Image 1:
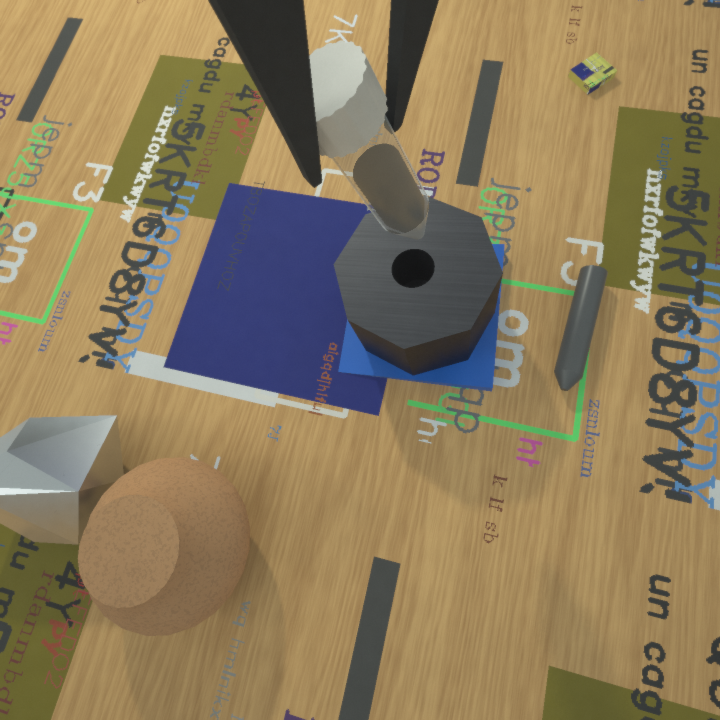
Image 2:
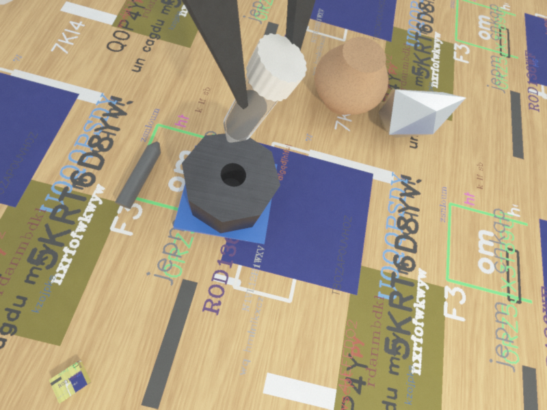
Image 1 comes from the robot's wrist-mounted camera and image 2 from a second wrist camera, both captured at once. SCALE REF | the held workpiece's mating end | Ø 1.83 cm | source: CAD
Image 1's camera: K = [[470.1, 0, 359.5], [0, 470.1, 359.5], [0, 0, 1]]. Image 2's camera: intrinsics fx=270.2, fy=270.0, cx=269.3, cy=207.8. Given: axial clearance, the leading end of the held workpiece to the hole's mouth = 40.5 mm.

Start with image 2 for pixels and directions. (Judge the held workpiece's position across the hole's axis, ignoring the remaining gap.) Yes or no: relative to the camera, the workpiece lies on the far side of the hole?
Yes
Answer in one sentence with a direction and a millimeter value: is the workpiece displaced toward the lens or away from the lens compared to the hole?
It is displaced 6.8 mm away from the lens.
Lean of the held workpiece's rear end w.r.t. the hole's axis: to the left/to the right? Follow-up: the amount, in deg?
right, 13.9°
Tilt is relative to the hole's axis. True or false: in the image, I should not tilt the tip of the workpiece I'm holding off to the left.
True
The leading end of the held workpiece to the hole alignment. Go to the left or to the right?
right
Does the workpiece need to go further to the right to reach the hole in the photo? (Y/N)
Y
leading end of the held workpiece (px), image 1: (418, 233)
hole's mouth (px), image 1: (412, 268)
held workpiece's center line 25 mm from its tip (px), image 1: (394, 195)
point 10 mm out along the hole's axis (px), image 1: (410, 257)
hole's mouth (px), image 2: (233, 174)
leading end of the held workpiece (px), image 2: (230, 139)
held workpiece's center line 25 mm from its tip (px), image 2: (243, 118)
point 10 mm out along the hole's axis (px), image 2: (234, 169)
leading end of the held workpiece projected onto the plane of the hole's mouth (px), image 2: (226, 165)
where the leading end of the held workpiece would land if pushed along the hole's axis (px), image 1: (425, 281)
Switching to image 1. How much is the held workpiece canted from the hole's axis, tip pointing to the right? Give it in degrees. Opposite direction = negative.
13.7
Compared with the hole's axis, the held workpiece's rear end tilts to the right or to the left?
left
